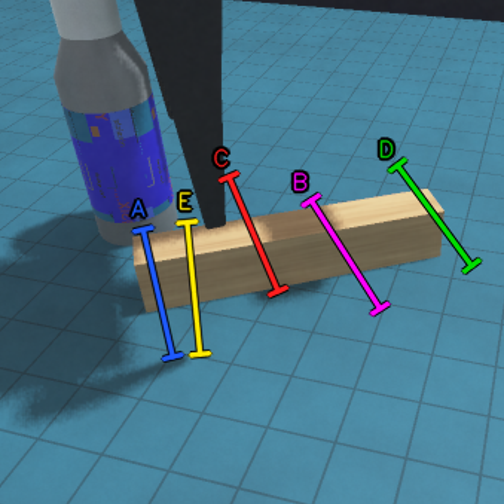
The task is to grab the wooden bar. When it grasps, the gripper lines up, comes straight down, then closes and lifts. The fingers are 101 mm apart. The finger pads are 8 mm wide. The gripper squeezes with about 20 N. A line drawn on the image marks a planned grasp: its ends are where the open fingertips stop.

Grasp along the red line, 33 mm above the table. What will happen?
The fingers miss it, and close on air.
